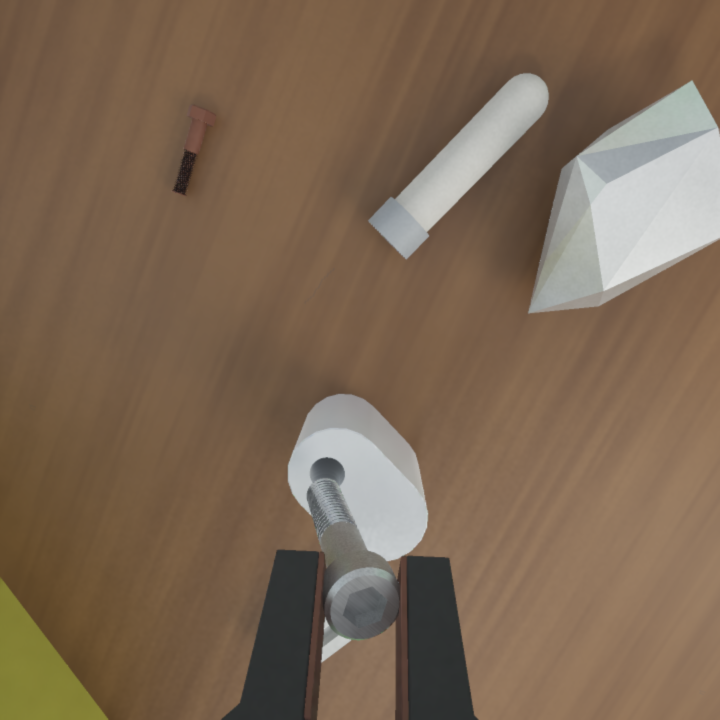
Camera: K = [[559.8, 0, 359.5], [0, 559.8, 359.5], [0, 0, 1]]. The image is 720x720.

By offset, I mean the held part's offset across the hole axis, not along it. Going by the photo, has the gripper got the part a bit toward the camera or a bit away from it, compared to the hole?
A bit away from the camera, 1 mm.

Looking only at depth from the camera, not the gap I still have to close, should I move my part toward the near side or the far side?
Toward the near side.

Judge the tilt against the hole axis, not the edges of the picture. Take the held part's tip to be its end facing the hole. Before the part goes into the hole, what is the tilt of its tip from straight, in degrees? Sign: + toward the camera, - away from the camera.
-4°

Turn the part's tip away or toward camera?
toward

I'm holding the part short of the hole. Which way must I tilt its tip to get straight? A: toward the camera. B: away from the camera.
A

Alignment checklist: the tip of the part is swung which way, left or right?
left

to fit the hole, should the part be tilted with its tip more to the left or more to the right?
right

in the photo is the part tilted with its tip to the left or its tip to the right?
left
